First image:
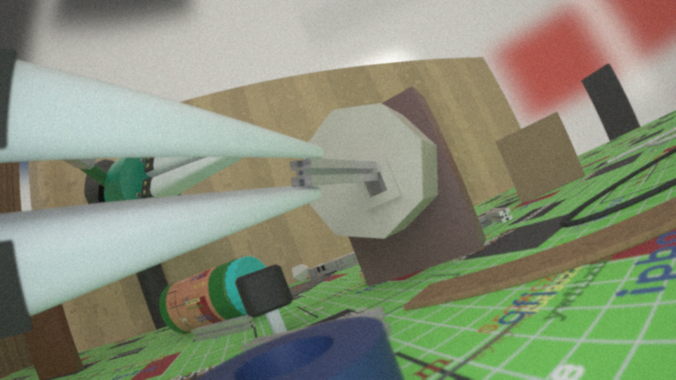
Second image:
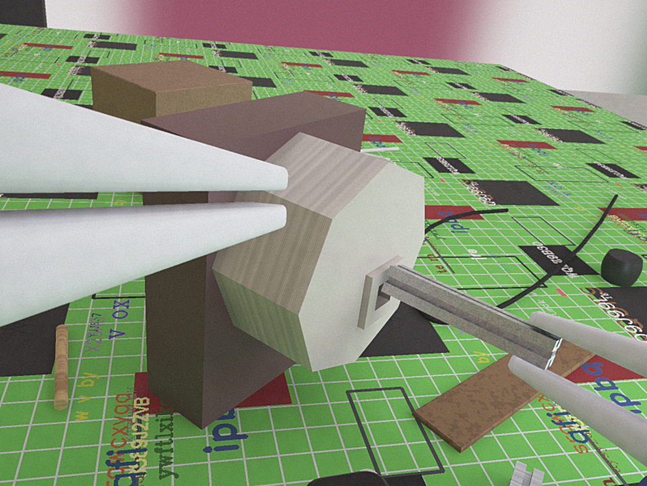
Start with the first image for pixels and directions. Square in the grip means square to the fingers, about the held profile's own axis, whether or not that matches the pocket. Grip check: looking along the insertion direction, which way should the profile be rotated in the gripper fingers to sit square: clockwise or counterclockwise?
Clockwise
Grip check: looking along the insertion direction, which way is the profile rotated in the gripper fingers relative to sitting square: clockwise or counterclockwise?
Counterclockwise
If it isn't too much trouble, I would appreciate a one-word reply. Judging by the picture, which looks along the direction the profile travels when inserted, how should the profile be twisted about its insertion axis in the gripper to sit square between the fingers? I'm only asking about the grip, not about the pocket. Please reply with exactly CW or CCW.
CW
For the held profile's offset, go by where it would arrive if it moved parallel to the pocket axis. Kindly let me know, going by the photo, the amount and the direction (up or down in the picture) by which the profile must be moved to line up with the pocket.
Down, 7 mm
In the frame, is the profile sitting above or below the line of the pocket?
Above
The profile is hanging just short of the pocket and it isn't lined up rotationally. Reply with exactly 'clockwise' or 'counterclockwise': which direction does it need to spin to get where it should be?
counterclockwise
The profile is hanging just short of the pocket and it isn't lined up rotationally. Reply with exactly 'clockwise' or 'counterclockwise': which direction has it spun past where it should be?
clockwise
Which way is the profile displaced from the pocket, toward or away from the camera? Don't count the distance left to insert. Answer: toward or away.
away
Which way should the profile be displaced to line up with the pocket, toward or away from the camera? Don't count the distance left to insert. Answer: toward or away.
toward
